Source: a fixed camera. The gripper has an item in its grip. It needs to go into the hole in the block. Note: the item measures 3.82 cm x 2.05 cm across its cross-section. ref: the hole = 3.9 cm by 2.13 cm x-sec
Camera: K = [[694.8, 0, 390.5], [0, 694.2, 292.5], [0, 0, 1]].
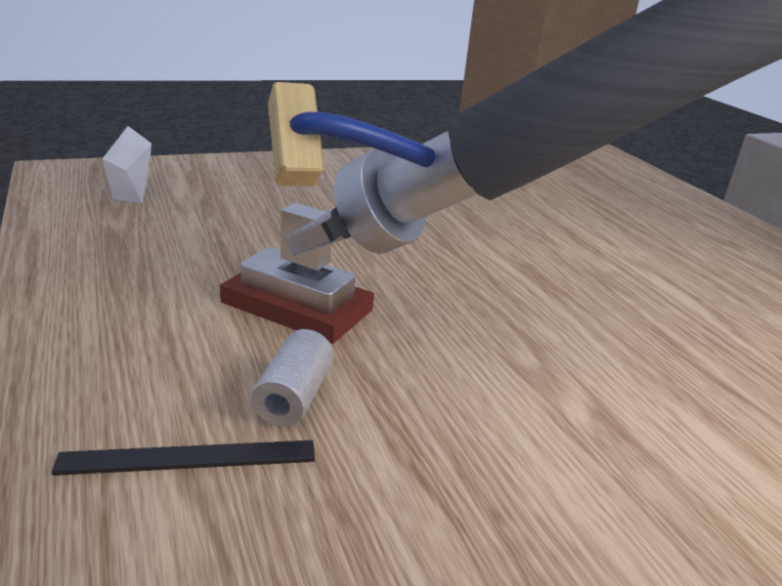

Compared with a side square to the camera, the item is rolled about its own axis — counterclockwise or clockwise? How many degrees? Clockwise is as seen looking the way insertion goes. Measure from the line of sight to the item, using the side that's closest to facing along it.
Clockwise, 33.2 deg
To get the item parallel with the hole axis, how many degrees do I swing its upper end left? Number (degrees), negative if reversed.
0.0
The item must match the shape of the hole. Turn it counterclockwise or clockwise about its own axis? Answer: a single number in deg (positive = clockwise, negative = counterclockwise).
0.0
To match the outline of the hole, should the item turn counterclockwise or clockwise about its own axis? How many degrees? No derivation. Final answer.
0.0 deg
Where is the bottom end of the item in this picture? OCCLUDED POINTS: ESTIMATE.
(305, 260)
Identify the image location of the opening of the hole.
(305, 269)
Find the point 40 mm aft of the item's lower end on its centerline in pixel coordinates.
(306, 217)
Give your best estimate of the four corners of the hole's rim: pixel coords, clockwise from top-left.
(279, 267), (293, 259), (330, 271), (317, 280)
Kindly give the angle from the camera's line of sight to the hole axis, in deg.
62.6 deg
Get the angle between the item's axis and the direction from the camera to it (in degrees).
63.3 deg
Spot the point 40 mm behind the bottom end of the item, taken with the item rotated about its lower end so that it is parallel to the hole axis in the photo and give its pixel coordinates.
(306, 217)
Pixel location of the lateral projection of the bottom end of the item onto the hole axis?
(305, 260)
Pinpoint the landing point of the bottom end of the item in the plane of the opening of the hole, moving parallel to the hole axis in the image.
(305, 269)
